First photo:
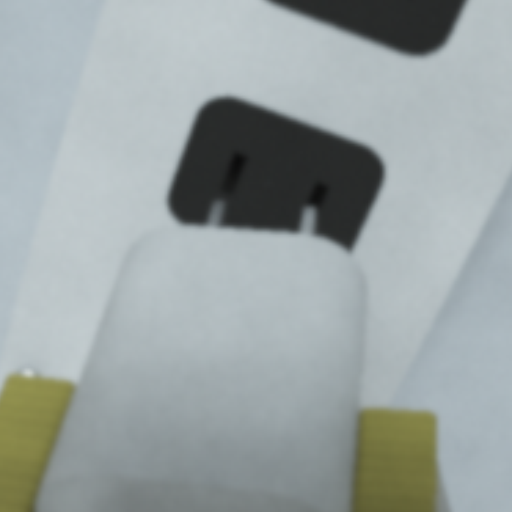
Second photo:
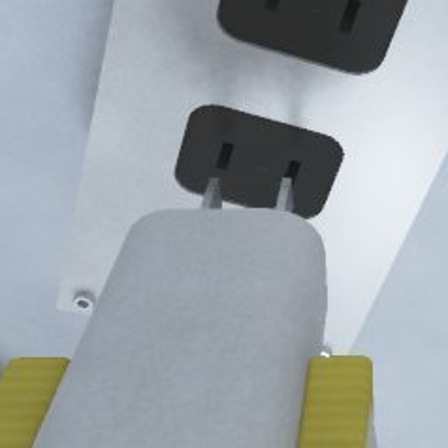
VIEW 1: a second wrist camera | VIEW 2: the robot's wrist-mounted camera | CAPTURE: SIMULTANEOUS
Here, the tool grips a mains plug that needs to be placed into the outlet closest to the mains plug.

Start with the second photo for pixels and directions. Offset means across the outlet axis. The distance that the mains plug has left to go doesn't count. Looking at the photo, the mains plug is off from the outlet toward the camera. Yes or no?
Yes
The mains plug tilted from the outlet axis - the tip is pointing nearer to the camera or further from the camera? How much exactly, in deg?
7° further
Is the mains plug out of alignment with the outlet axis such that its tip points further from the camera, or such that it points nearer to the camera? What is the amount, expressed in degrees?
7° further
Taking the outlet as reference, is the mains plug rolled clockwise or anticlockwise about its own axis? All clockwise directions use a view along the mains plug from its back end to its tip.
anticlockwise
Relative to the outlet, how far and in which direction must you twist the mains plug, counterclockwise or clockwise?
Twist it 19° clockwise.
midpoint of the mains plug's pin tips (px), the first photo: (265,221)
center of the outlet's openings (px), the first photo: (274,188)
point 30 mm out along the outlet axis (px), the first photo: (252,299)
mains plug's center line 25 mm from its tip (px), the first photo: (239,337)
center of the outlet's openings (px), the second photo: (258,165)
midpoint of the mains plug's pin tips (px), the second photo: (252,190)
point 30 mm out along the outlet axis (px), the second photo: (222,298)
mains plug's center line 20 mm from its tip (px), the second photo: (230,272)
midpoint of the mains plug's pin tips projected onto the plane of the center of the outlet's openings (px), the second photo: (260,160)
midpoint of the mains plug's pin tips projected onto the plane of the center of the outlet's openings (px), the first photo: (270,195)
